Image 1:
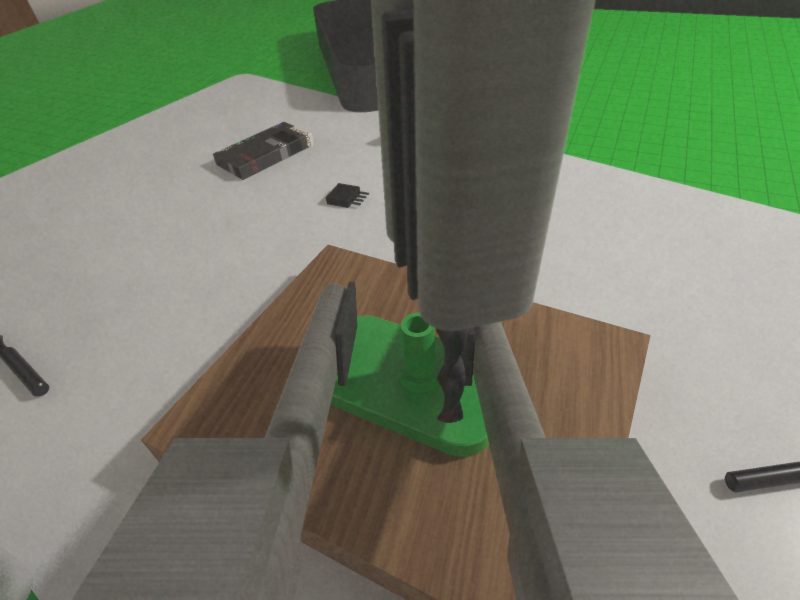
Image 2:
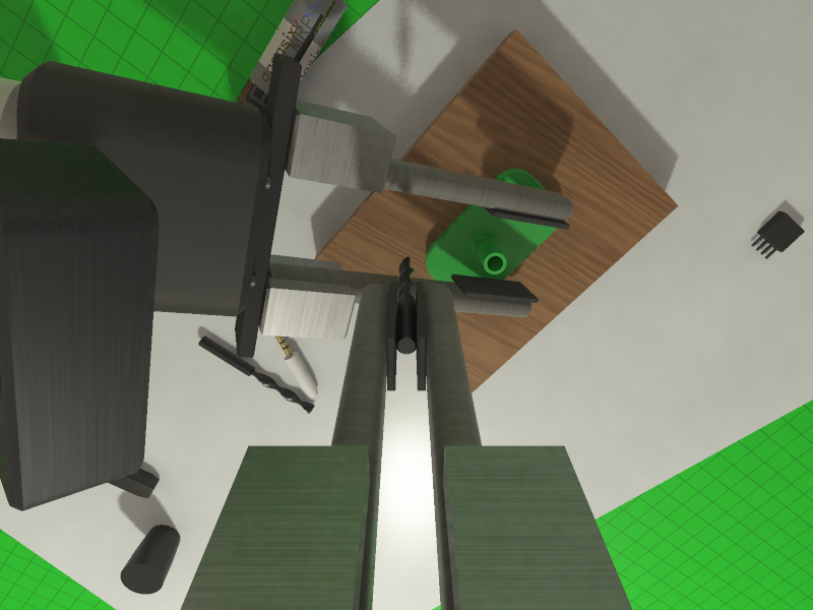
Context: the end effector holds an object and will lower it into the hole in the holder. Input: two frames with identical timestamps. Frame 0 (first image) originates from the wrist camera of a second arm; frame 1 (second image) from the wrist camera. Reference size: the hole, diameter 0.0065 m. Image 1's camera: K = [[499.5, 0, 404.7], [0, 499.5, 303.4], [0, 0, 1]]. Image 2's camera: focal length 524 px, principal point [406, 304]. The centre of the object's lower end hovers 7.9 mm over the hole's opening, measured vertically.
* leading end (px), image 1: [450, 417]
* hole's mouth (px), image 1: [417, 324]
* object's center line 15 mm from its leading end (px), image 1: [450, 375]
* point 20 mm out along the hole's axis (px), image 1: [414, 270]
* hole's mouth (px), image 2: [495, 263]
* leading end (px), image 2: [406, 263]
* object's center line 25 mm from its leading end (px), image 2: [406, 286]
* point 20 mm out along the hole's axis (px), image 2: [503, 280]
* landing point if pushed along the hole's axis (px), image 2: [406, 257]
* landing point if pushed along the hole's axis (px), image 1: [450, 436]
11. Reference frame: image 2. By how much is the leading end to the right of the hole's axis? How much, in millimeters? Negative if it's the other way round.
-34.2
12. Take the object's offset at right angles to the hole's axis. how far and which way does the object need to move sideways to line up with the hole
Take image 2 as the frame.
34.2 mm right
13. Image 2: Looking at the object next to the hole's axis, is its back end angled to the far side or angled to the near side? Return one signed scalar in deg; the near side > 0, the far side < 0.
0
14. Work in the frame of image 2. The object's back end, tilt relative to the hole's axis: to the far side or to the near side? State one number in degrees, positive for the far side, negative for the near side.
0
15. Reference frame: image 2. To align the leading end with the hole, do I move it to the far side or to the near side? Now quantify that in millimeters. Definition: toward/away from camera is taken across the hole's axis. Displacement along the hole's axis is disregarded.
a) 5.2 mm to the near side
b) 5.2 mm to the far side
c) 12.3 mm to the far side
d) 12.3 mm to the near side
c
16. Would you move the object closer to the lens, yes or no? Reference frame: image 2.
No
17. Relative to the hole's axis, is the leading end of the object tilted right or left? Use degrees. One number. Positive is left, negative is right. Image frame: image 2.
0
